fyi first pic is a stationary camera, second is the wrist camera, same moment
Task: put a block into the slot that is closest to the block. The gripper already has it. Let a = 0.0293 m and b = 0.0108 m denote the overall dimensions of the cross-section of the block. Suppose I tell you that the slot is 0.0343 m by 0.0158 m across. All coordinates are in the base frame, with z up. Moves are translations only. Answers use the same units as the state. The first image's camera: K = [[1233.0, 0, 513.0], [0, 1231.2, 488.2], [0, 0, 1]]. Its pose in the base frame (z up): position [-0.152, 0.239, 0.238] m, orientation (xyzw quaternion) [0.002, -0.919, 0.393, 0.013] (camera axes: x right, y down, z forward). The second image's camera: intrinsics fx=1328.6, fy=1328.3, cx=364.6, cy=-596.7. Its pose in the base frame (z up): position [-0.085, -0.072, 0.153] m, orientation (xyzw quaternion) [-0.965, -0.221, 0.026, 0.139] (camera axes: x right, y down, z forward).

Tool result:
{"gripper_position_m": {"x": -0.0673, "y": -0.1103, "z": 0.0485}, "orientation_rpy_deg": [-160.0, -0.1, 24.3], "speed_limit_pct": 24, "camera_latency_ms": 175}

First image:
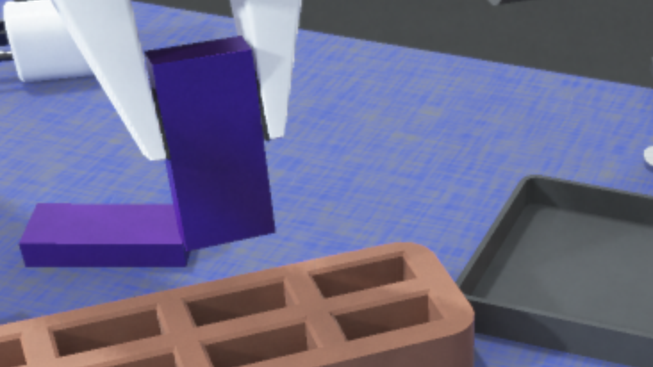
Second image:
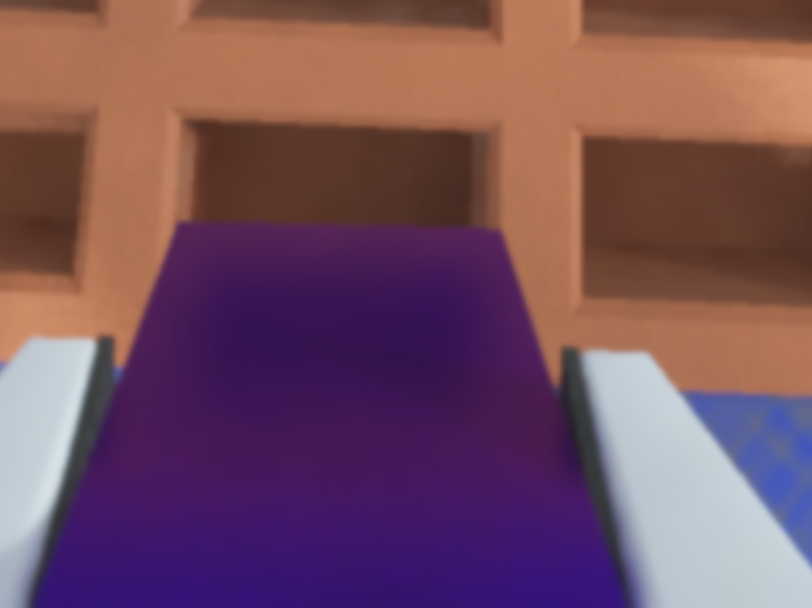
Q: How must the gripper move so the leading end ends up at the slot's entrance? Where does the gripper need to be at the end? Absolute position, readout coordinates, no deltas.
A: {"x": -0.0679, "y": -0.1112, "z": 0.0215}

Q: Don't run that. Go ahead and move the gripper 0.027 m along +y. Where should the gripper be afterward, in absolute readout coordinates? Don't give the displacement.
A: {"x": -0.0673, "y": -0.0833, "z": 0.0485}
